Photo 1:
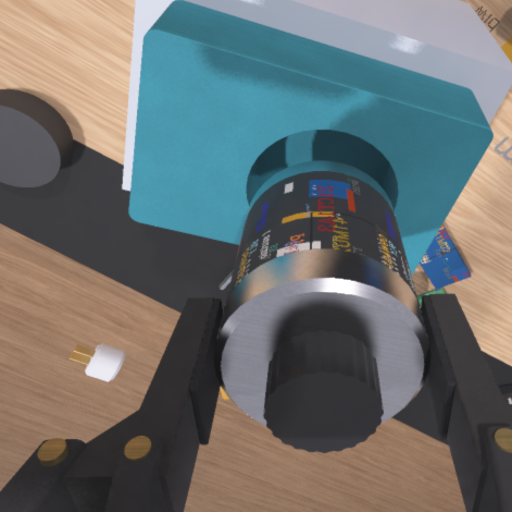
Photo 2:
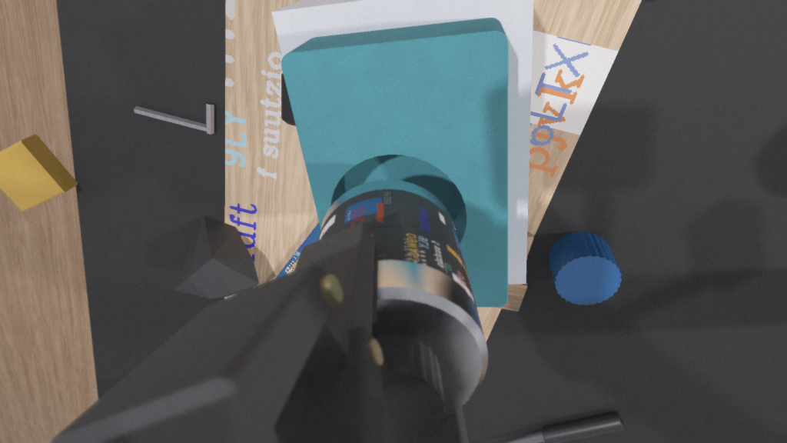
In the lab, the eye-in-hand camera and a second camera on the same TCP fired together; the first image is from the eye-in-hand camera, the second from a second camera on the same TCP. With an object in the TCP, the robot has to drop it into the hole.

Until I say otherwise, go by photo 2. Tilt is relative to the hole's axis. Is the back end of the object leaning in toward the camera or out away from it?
toward

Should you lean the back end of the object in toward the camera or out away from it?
away

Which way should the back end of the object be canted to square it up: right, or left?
It should be canted left.

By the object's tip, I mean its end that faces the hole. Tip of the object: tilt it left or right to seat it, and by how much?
Right by 8°

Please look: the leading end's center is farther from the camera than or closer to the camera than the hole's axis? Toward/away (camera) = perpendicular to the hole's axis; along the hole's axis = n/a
farther

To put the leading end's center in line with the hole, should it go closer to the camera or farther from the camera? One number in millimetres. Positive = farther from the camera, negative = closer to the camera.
-0.9
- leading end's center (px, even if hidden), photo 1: (321, 225)
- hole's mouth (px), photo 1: (322, 196)
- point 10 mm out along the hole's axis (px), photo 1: (321, 212)
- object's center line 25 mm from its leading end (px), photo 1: (321, 268)
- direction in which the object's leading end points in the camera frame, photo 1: [-0.02, -0.48, 0.88]
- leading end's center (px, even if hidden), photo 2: (388, 239)
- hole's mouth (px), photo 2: (397, 218)
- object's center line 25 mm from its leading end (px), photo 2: (388, 277)
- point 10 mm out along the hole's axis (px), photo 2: (394, 231)
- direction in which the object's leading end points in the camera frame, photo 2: [-0.02, -0.48, 0.88]
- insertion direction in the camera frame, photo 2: [0.14, -0.52, 0.85]
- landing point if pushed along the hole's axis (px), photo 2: (393, 218)
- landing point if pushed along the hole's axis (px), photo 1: (321, 199)

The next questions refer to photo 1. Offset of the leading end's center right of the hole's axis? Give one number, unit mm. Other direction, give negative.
-0.2
